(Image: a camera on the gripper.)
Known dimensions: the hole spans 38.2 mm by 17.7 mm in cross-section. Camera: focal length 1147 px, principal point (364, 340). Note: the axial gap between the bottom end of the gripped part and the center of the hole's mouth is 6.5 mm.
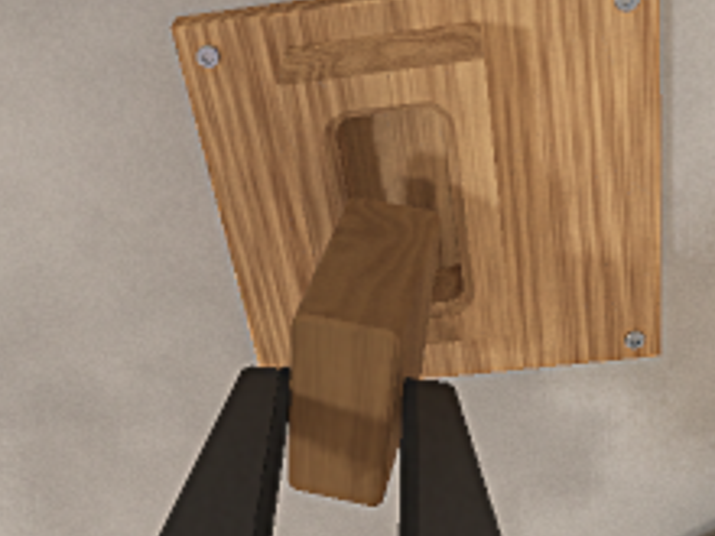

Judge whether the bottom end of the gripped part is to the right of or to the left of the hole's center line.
Left
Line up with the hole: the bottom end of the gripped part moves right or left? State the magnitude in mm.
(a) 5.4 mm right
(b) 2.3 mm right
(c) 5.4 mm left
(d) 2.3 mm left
b
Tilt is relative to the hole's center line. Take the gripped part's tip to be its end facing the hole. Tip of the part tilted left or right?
Right
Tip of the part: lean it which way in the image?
Left
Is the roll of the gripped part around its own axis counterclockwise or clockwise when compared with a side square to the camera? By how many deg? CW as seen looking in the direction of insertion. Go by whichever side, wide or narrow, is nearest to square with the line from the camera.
12° counterclockwise
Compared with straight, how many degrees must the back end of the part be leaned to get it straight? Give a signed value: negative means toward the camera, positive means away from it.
-3°
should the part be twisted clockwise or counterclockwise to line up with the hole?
counterclockwise
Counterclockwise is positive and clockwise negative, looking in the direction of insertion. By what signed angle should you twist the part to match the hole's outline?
+13°
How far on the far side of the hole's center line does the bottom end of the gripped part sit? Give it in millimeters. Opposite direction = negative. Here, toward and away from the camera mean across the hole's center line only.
+10.3
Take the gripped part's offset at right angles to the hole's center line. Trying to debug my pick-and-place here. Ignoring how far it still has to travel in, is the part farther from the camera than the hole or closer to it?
Farther
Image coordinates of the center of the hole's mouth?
(402, 219)
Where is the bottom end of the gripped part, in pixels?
(386, 290)
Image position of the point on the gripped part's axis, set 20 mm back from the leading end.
(359, 363)
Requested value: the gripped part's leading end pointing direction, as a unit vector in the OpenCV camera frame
[0.23, -0.61, 0.76]
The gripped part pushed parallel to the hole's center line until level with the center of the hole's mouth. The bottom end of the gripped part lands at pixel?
(387, 270)
